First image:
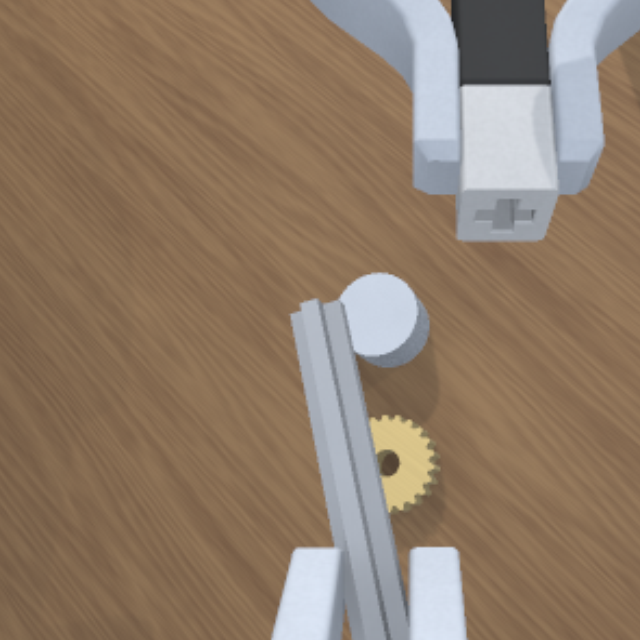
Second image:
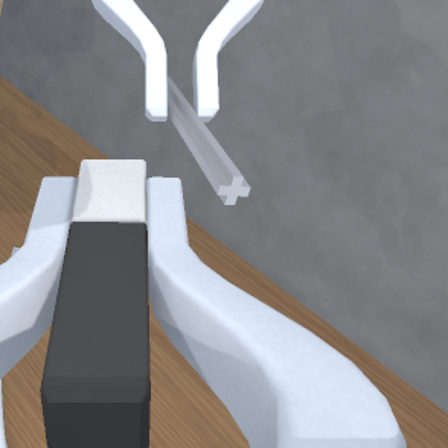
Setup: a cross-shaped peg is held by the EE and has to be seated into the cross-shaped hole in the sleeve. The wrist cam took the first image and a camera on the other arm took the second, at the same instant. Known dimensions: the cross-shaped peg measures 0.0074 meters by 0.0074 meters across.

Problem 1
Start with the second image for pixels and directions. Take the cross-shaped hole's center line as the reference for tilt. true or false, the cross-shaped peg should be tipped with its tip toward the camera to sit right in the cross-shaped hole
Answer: false
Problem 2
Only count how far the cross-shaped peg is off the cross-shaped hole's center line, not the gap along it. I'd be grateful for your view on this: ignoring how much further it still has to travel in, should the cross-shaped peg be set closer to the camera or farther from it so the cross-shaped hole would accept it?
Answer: closer
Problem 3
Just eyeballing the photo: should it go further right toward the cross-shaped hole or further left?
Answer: It should go further left.
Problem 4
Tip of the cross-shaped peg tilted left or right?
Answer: Right
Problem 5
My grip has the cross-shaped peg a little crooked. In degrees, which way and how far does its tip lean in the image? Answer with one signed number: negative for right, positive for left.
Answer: -13°
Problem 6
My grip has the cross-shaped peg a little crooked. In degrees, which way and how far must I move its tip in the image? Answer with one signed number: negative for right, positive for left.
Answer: 13°
